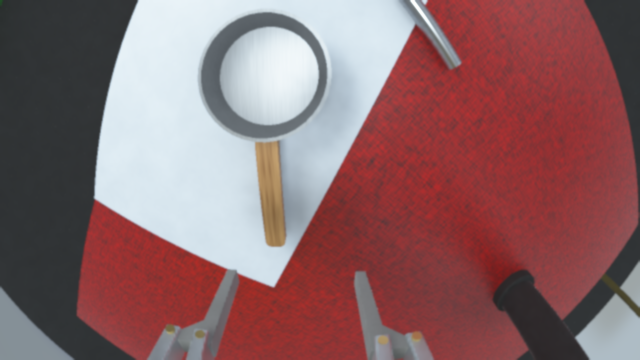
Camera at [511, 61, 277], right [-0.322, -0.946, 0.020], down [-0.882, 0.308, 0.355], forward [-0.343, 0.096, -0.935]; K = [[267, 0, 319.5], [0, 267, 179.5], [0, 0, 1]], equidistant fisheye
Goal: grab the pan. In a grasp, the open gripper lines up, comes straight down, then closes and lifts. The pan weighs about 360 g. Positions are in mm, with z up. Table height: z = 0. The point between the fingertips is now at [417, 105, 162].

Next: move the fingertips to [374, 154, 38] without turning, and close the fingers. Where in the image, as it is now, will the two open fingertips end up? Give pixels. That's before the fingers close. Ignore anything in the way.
[244, 239] and [306, 240]

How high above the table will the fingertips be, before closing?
38 mm

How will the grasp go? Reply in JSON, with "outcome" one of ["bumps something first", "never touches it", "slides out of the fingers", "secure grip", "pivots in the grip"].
{"outcome": "never touches it"}

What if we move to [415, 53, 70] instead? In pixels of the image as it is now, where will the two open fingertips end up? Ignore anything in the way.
[321, 190] and [398, 190]

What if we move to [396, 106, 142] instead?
[258, 279] and [357, 280]

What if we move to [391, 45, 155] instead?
[351, 275] and [450, 268]

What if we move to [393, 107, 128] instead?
[262, 269] and [354, 270]
